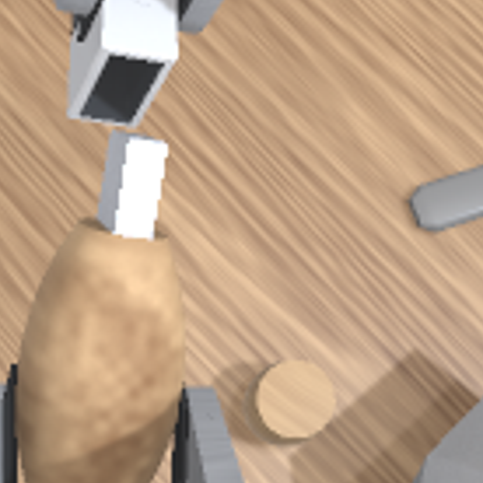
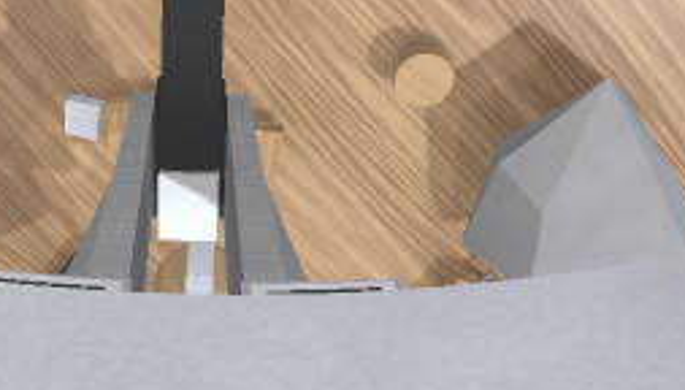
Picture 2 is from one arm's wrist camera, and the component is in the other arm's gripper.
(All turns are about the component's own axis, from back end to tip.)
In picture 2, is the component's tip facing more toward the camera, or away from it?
toward

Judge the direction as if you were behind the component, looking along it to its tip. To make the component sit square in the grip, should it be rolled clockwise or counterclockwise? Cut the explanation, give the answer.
counterclockwise

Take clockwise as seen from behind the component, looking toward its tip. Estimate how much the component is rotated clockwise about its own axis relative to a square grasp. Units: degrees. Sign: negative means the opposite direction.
10

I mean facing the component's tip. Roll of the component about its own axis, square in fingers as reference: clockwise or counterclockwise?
counterclockwise
